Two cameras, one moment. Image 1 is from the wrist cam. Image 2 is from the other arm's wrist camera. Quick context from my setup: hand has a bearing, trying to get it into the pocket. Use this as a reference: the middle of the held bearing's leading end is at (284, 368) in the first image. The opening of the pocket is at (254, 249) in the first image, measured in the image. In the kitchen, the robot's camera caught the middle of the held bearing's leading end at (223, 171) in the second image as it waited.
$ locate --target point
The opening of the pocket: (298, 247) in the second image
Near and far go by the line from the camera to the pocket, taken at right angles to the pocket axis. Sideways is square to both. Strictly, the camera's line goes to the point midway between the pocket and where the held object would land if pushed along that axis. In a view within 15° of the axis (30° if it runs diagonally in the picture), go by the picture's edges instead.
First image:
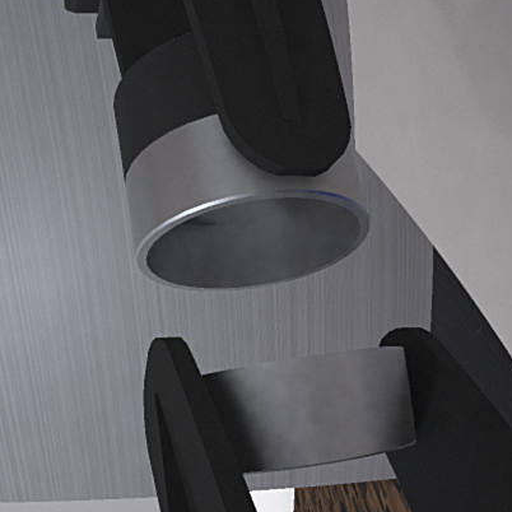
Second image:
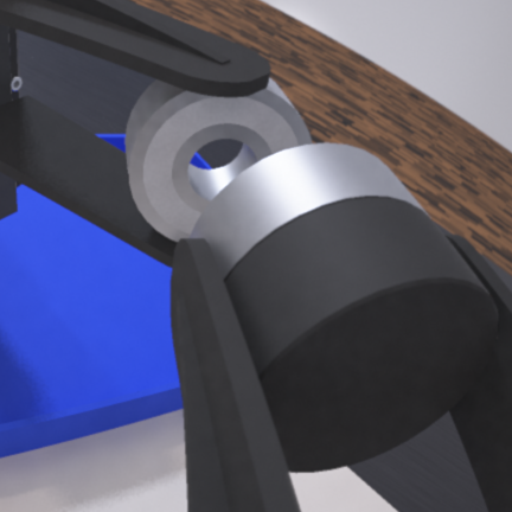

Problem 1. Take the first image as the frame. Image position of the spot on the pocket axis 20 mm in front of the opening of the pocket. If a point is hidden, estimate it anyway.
(272, 356)
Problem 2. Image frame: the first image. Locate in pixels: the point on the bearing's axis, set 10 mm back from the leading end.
(293, 430)
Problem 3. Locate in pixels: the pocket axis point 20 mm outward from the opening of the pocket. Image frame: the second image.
(262, 186)
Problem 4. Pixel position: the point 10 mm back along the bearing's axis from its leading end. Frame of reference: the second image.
(215, 149)
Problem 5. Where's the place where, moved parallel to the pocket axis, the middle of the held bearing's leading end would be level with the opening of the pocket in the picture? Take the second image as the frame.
(262, 243)
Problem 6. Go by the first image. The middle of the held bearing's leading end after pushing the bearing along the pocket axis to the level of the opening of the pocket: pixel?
(261, 231)
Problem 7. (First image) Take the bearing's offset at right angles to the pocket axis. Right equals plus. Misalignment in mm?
2 mm
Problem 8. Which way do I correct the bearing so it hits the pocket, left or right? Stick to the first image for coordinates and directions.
left
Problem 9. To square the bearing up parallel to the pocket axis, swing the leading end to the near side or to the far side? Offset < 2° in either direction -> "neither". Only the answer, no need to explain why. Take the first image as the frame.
Far side
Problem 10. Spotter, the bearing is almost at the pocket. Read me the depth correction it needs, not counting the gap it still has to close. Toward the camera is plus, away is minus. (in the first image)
-7 mm
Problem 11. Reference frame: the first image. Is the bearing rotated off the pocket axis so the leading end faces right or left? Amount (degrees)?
0°
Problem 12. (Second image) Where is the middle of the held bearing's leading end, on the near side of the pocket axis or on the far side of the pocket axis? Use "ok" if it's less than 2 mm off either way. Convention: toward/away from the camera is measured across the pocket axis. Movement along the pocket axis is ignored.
Near side
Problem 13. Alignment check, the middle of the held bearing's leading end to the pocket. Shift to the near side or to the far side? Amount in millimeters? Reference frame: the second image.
Far side, 5 mm
